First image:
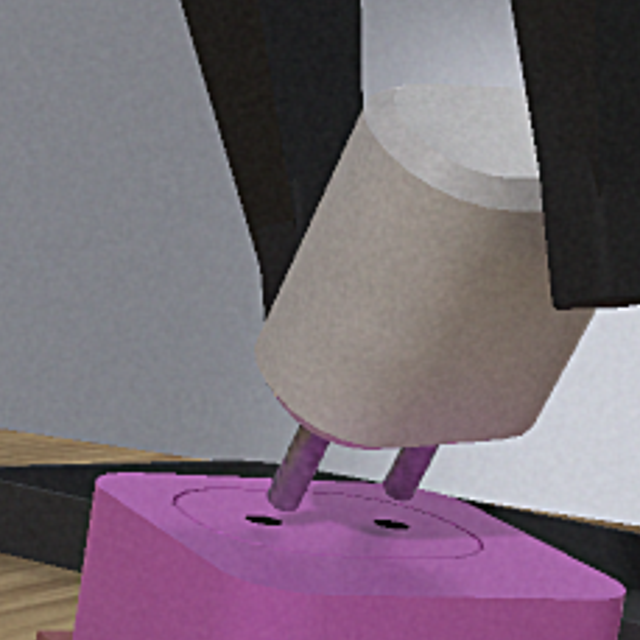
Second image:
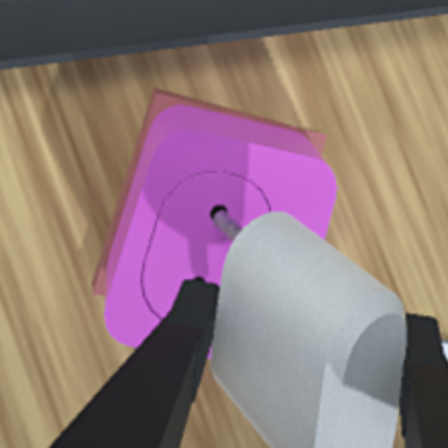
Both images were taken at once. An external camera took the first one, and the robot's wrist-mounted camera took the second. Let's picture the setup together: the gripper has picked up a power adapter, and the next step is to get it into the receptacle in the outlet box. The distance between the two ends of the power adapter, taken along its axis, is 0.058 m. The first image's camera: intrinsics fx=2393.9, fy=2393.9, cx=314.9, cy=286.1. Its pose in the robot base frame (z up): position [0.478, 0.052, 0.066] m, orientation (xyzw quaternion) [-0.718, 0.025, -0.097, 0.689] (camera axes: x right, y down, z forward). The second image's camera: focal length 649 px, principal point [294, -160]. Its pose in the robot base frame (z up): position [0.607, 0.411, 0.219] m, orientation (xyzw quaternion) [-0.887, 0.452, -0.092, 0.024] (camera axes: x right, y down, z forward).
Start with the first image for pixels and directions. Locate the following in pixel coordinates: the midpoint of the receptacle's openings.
[328, 522]

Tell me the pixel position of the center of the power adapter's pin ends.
[339, 497]

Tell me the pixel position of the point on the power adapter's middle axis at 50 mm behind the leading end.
[496, 185]

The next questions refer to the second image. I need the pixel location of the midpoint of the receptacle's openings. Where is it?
[208, 249]

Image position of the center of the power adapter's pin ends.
[213, 254]

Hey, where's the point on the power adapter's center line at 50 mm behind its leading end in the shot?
[343, 379]

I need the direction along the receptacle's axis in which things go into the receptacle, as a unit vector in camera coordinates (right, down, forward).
[-0.25, 0.09, 0.97]

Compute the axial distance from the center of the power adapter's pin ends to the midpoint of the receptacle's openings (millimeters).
3.6 mm

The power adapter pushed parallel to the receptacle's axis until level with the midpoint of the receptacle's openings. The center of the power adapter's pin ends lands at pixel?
[211, 247]

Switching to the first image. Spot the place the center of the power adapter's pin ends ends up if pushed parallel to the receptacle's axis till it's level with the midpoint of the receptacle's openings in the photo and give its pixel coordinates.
[335, 524]

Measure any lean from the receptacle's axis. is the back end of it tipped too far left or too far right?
right

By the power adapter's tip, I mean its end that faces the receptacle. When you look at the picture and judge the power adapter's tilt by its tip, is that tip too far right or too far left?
The tip is too far left.

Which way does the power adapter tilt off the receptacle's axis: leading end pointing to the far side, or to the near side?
Far side

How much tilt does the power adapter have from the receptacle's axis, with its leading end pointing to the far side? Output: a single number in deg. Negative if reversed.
23

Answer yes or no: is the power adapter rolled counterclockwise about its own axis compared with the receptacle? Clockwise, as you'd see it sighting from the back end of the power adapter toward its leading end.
Yes

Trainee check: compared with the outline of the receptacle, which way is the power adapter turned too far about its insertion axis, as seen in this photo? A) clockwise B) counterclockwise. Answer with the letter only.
B

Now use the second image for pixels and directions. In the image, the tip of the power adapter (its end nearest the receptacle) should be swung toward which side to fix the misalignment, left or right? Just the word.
right

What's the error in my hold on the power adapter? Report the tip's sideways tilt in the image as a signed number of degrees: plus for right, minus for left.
-23°
